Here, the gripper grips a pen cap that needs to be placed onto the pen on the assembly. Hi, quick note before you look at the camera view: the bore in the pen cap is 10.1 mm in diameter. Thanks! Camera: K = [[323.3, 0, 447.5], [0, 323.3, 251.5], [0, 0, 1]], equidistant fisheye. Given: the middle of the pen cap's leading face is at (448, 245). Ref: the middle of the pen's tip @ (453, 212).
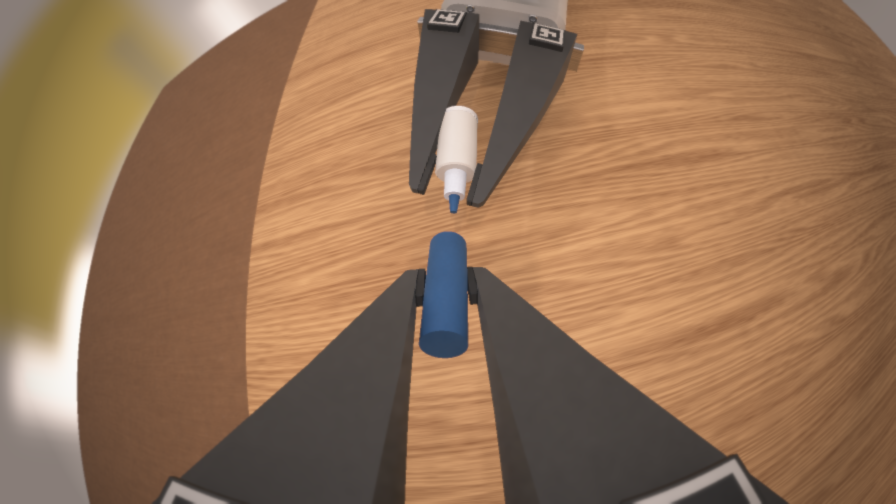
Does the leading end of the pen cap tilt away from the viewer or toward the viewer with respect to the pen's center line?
away
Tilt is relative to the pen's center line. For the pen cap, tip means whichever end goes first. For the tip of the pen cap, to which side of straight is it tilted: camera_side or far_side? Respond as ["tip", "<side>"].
["tip", "far_side"]
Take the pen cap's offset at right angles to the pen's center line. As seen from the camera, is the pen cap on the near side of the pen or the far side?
near
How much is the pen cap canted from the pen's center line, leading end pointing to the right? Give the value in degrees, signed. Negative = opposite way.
-1
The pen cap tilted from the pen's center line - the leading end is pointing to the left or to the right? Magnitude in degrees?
left, 1°
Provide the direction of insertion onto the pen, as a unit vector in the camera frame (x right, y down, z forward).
[0.06, -0.95, 0.31]
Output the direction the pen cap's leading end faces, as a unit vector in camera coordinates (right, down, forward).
[0.03, -0.63, 0.77]
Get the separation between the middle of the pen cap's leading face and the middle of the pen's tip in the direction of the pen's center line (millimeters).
15 mm
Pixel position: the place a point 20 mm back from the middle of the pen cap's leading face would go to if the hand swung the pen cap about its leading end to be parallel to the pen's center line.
(444, 302)
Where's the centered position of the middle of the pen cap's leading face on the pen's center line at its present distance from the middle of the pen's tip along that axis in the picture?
(451, 249)
